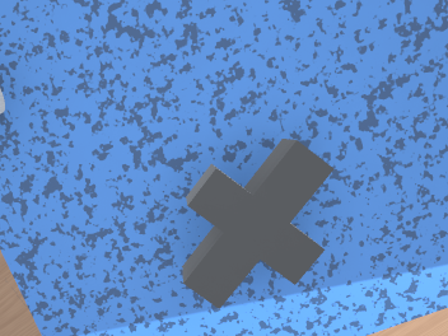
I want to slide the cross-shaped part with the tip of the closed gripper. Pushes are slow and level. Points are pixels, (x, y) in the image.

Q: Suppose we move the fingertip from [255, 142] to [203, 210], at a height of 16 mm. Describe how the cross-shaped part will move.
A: It slides, and turns counterclockwise by about 35° (seen from above).
